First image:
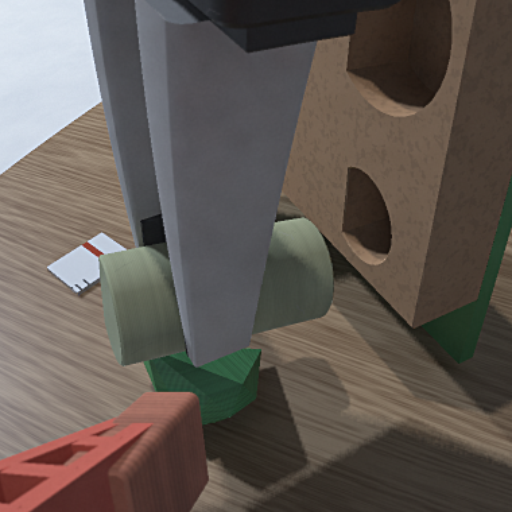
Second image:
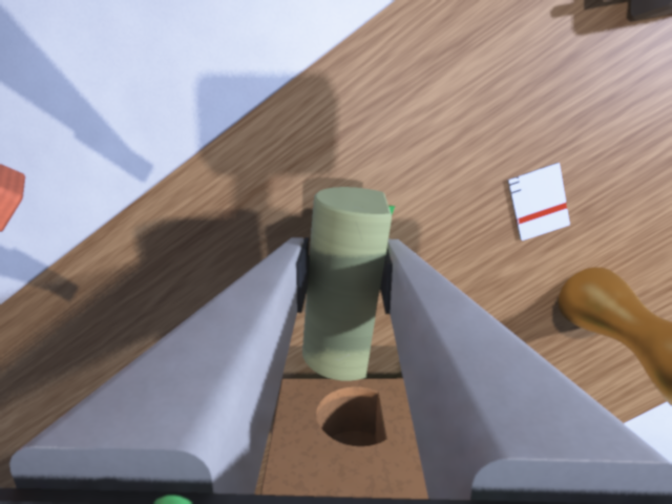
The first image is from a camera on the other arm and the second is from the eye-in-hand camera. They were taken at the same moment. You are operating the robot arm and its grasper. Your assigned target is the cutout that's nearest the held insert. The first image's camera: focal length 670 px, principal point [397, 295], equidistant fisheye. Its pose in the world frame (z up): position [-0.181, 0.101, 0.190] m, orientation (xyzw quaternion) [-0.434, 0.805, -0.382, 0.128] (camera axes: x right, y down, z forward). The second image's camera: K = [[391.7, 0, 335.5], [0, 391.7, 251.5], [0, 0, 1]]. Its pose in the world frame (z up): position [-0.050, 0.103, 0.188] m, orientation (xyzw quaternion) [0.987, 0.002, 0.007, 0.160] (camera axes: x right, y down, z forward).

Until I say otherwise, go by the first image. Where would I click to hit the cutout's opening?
[361, 216]
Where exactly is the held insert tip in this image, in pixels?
[310, 267]
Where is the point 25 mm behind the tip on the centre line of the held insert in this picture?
[237, 283]
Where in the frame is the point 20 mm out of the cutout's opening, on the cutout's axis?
[309, 233]
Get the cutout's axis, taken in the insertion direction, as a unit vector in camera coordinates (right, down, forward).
[0.80, -0.33, 0.50]
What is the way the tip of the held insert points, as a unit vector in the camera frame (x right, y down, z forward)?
[0.83, -0.20, 0.52]
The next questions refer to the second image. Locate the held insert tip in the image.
[341, 353]
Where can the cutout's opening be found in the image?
[357, 413]
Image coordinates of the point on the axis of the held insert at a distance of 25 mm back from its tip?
[348, 301]
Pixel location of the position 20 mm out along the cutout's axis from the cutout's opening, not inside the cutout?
[359, 372]
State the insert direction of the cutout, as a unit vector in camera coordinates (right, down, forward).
[-0.01, 0.95, 0.32]
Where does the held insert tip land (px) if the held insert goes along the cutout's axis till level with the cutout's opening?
[341, 400]
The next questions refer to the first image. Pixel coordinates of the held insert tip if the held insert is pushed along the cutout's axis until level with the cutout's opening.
[370, 246]
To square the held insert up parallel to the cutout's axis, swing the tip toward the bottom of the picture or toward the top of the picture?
up
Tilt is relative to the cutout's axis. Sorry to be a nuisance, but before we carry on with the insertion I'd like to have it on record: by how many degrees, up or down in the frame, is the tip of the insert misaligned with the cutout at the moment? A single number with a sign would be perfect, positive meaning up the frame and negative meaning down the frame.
-7°
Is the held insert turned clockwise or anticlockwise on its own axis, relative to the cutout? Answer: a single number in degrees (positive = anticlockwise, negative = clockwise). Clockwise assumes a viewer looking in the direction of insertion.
-2
